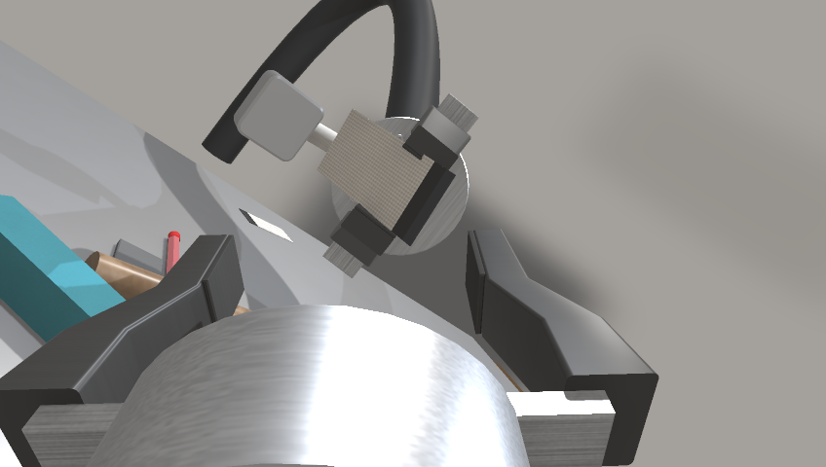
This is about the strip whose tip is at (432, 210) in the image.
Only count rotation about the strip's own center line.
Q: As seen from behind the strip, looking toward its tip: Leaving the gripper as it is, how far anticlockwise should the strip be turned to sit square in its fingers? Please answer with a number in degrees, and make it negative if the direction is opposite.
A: 7
